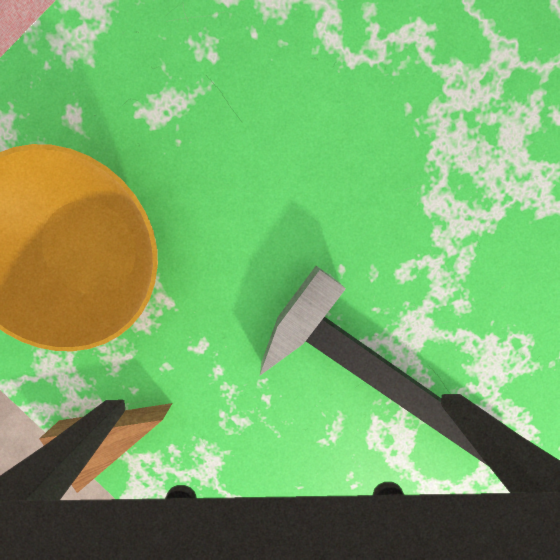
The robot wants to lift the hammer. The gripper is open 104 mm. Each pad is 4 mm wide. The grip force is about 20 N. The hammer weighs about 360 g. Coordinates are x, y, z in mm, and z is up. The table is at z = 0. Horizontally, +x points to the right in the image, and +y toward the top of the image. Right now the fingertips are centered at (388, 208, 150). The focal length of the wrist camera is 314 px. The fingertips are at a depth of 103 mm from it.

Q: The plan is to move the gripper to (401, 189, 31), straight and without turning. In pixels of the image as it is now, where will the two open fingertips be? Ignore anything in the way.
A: (226, 332) and (372, 329)

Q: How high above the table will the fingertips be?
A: 31 mm

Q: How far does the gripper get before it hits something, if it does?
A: All the way
